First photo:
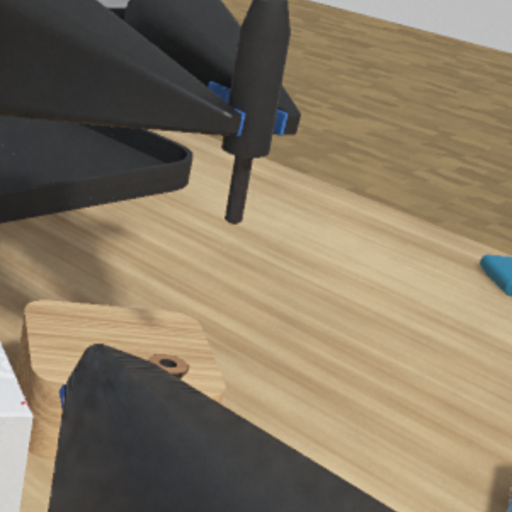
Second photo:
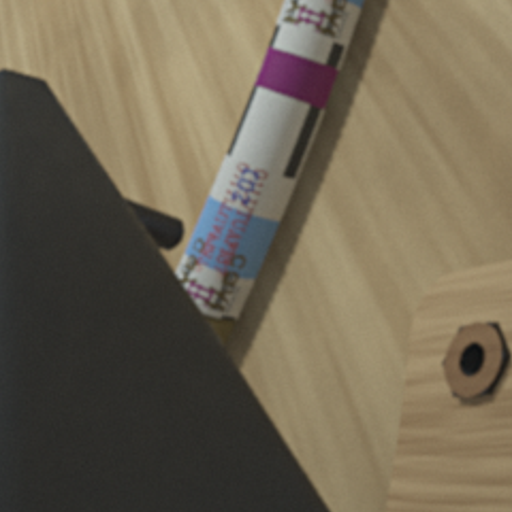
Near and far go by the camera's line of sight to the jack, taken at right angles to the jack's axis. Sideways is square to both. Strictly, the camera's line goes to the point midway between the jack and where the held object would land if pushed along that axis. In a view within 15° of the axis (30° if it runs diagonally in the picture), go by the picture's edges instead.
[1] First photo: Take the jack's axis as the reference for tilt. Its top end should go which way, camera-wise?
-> Away from the camera.
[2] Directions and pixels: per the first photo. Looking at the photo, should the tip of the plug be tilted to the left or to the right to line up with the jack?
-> To the left.
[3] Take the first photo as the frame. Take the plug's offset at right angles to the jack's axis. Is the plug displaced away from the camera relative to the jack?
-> No
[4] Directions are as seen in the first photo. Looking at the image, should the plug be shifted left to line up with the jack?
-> Yes
